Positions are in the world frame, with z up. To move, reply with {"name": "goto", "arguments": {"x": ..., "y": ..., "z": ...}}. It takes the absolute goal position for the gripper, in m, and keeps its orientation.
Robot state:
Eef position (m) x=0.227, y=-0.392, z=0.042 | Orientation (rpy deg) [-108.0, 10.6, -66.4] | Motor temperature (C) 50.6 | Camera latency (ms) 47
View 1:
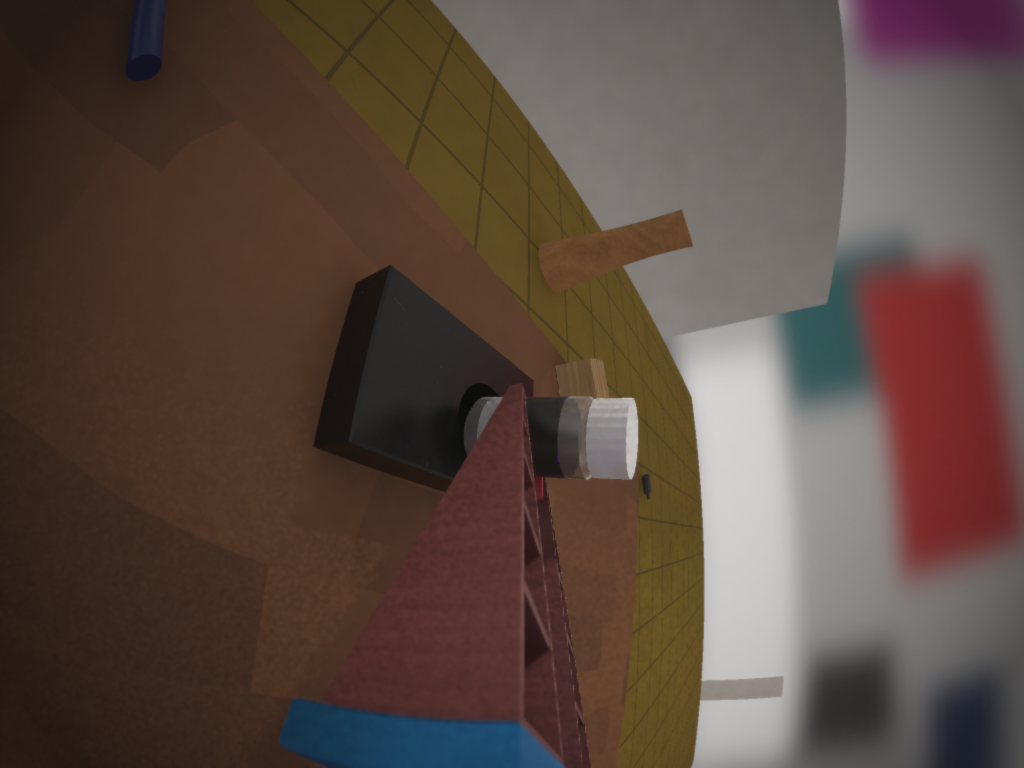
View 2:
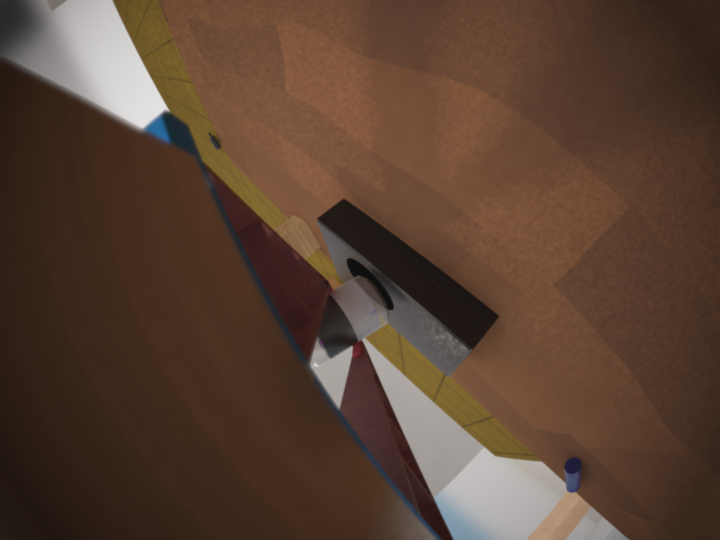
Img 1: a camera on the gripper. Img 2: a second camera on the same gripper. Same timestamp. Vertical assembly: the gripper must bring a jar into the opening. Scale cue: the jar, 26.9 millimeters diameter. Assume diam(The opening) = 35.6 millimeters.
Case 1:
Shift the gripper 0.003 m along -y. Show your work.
Now at x=0.227, y=-0.392, z=0.042
Move by x=0.000, y=-0.003, z=0.000
x: 0.227 + 0.000 = 0.227
y: -0.392 - 0.003 = -0.395
z: 0.042 + 0.000 = 0.042
So: {"name": "goto", "arguments": {"x": 0.227, "y": -0.395, "z": 0.042}}
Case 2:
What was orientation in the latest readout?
[-108.0, 10.6, -66.4]
